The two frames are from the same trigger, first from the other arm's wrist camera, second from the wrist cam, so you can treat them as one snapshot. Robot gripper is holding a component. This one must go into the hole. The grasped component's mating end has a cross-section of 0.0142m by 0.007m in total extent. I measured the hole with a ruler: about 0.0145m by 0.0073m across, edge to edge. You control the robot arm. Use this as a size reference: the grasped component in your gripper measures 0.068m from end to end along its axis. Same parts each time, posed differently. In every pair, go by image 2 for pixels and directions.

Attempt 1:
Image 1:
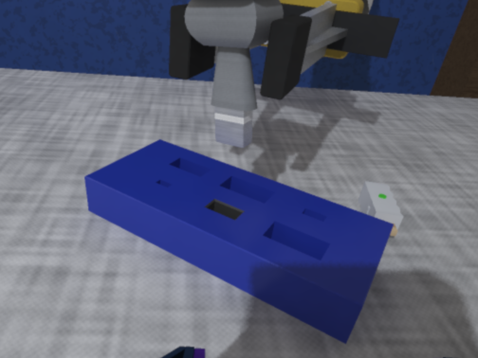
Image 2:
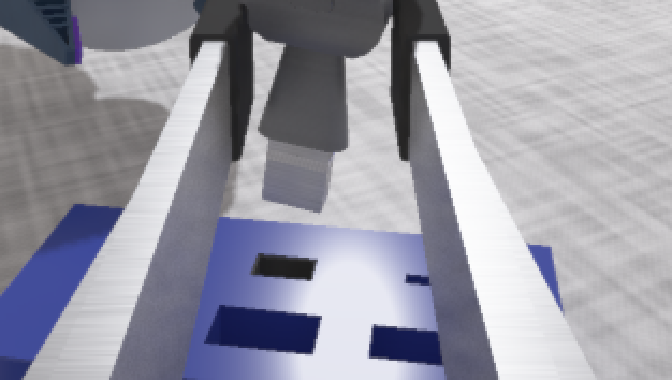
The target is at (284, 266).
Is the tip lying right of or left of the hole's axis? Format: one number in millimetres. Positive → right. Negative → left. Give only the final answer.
2.7

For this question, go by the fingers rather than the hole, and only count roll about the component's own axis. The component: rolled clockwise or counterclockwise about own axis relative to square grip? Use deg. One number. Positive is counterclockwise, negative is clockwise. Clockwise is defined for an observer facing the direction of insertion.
-12.4

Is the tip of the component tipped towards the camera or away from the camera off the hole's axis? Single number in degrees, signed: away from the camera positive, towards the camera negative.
1.2

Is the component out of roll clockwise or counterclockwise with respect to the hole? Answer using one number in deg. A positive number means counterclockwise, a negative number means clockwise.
-4.1

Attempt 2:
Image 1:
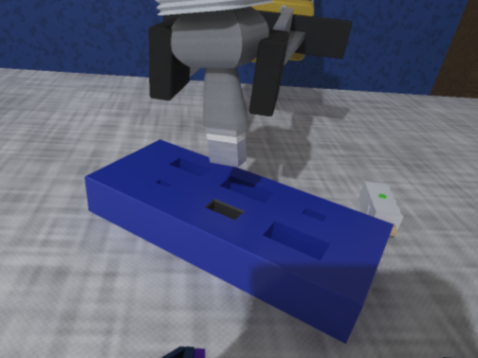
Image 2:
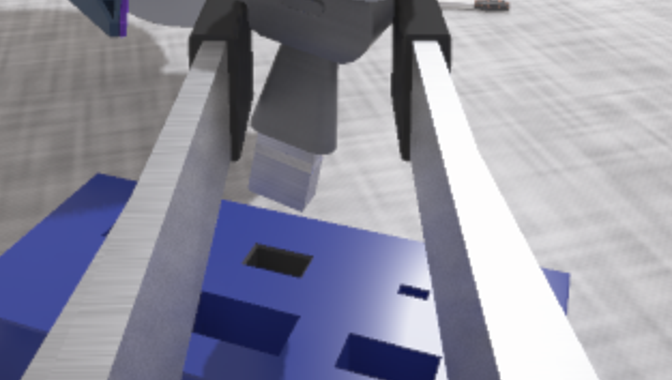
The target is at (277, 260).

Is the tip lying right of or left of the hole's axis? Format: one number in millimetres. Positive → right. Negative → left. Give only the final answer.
1.1

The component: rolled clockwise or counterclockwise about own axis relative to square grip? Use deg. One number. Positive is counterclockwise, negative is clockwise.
-21.1

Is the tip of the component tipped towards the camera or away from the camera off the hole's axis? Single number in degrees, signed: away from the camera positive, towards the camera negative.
3.1

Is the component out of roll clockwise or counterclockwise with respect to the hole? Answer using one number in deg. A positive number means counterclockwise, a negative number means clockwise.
-1.5

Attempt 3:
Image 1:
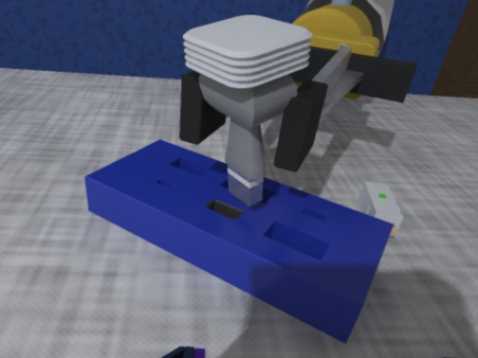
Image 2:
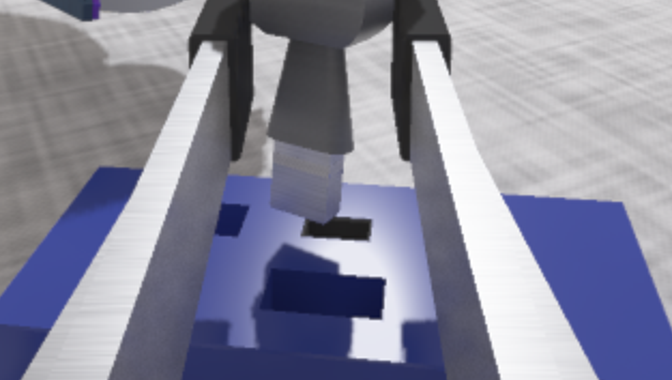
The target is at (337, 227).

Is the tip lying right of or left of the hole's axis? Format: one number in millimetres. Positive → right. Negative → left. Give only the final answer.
-7.4

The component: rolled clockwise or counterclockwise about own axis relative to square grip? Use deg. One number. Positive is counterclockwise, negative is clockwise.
-27.9

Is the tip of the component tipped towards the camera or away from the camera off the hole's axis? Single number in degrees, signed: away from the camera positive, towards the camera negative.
-9.1

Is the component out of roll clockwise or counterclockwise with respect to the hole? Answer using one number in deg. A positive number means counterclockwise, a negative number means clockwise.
-21.1

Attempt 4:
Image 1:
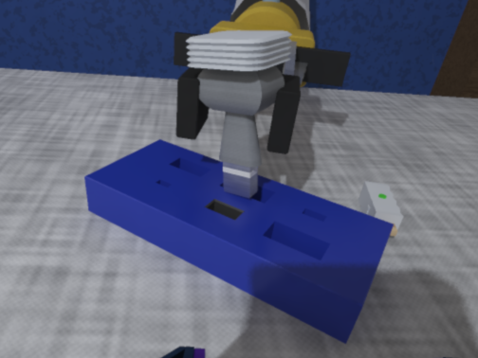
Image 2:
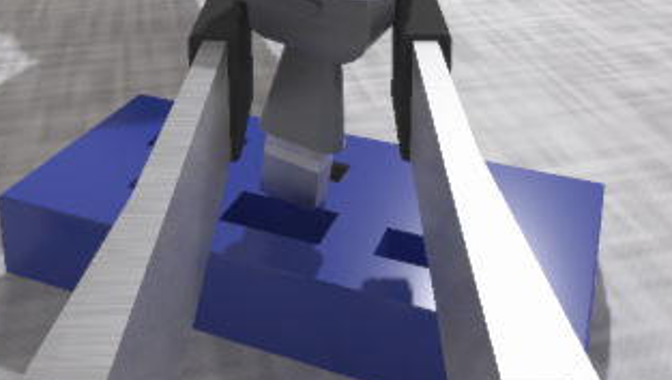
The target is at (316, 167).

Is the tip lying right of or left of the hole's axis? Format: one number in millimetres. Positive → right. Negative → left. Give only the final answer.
-5.7

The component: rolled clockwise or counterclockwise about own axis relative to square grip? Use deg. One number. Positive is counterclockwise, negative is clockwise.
-24.2

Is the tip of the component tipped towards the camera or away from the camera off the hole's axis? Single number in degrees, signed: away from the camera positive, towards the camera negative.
3.5

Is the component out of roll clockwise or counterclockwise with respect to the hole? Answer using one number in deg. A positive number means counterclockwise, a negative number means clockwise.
-2.7

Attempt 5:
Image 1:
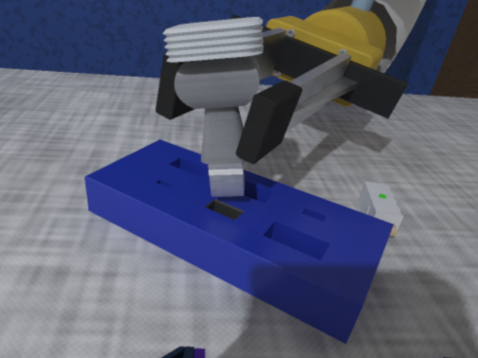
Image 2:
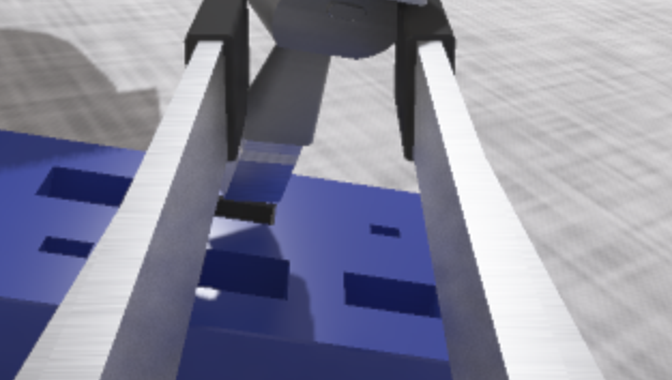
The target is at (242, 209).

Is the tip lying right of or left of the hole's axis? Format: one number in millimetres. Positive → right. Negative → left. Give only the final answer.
0.6

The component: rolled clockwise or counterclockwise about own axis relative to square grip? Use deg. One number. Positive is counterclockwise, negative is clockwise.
24.9

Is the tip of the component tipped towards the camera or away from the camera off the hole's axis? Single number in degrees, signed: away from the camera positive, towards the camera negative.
-0.5

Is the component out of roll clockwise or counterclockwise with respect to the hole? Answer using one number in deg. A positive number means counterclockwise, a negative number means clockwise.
24.6
